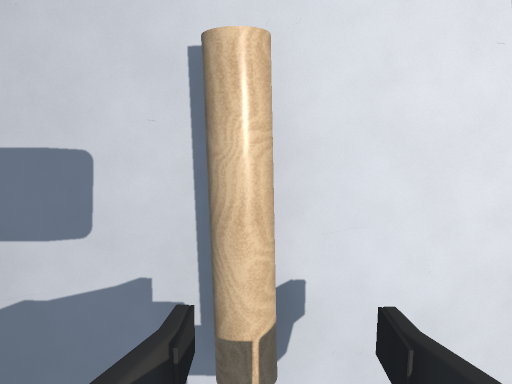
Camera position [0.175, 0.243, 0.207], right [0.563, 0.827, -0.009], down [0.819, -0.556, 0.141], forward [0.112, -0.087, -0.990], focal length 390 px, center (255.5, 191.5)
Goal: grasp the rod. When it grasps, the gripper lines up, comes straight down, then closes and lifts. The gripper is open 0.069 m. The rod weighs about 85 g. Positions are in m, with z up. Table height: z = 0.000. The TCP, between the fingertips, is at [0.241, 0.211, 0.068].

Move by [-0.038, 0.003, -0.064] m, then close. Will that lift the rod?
Yes

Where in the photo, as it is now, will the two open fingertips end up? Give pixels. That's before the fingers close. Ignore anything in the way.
[177, 210] and [307, 211]

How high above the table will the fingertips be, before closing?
0.003 m
